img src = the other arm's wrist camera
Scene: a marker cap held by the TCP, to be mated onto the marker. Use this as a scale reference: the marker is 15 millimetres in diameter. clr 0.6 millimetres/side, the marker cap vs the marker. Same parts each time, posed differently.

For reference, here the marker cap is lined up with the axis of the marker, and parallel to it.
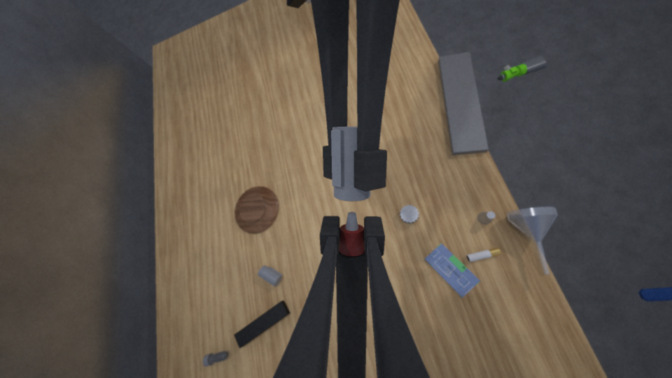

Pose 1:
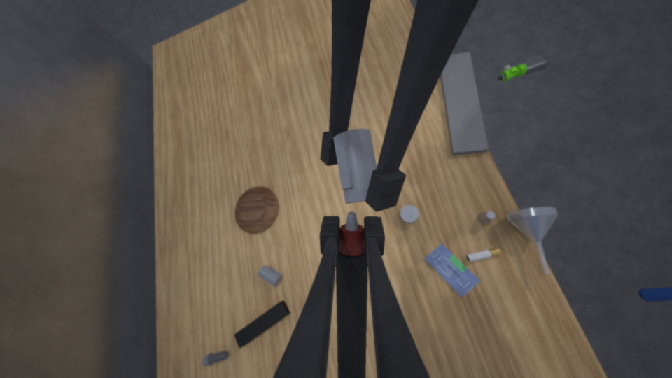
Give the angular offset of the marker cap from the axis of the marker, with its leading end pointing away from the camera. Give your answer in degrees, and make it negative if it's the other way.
-19

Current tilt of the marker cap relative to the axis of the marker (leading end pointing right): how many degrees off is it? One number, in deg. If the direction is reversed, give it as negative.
10
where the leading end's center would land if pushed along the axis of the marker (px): [363, 215]

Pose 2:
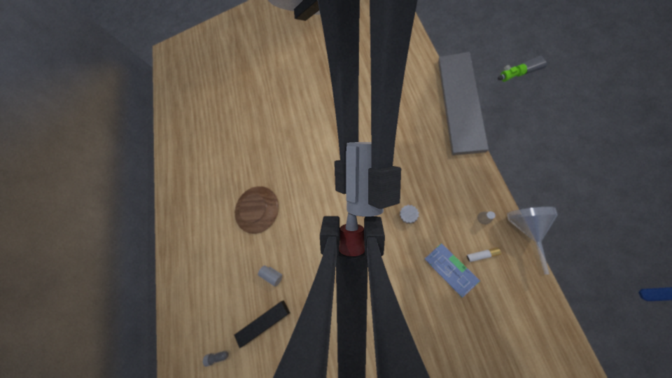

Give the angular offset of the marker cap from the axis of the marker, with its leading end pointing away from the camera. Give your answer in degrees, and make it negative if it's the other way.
-2

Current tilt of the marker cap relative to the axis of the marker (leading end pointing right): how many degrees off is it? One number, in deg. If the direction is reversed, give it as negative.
0
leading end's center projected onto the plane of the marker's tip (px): [364, 214]

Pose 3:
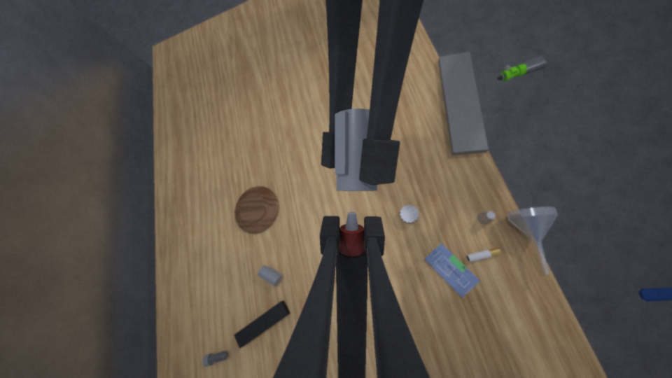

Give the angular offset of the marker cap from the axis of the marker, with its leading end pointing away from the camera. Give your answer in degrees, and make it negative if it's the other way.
-14

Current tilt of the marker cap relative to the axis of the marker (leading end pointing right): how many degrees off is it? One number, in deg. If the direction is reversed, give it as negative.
0
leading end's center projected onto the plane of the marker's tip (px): [356, 223]

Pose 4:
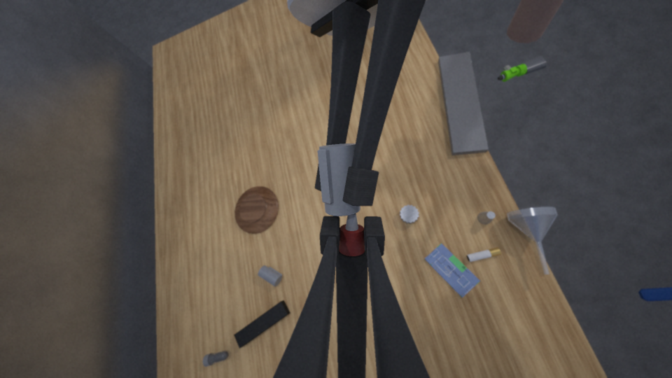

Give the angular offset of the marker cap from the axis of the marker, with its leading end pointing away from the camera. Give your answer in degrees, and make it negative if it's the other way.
-2

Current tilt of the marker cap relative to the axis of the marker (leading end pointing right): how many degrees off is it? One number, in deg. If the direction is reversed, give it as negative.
4
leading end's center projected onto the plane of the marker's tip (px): [342, 211]

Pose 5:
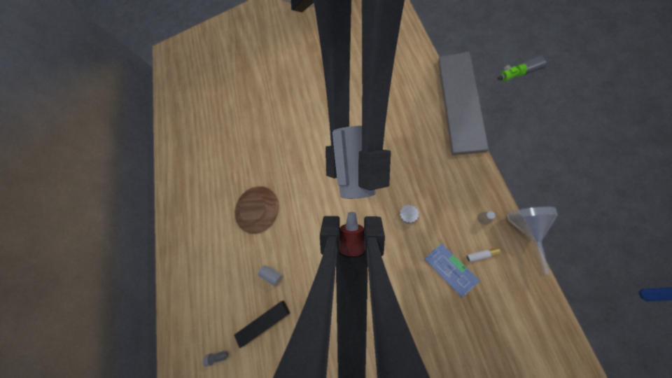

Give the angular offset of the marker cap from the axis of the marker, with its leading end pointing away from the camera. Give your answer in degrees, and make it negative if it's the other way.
-8

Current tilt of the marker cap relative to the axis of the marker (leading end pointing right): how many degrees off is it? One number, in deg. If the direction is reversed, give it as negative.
5
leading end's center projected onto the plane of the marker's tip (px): [357, 211]

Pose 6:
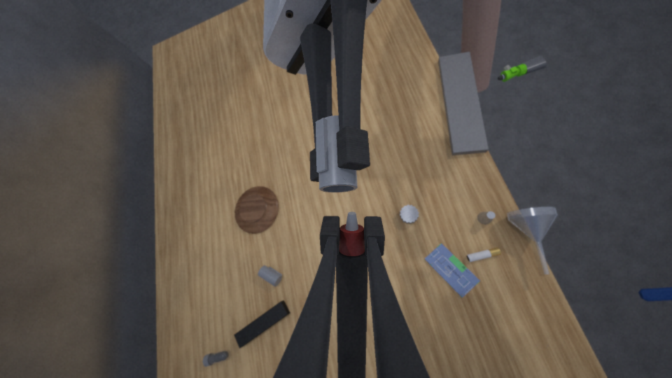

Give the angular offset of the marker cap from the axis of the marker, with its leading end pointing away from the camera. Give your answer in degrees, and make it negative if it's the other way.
-27

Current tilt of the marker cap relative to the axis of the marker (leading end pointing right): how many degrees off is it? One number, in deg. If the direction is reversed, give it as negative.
2
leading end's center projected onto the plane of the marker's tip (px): [338, 216]

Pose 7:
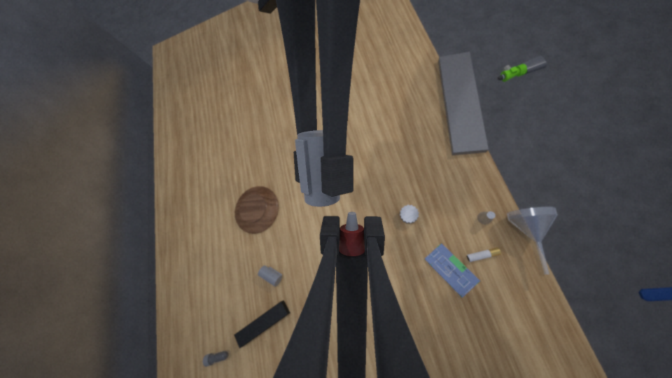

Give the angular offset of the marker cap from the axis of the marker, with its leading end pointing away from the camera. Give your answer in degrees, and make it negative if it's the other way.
7

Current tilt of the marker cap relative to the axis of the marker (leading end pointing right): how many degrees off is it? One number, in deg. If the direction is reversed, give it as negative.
2
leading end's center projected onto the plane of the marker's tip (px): [322, 212]
